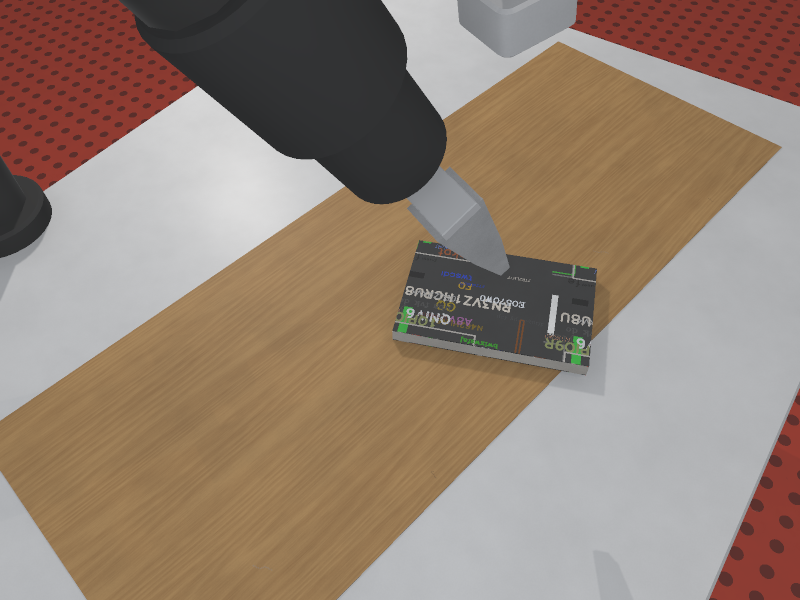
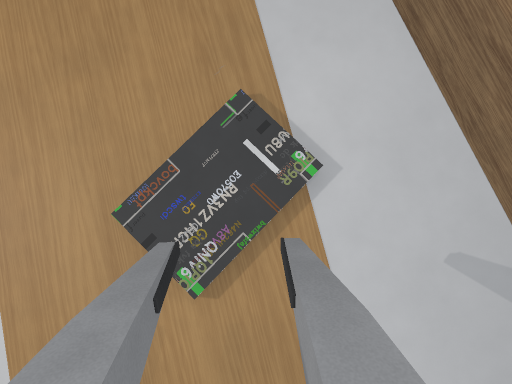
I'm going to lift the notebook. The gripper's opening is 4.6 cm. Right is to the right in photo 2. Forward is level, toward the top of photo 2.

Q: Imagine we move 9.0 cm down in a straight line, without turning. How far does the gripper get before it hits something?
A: All the way
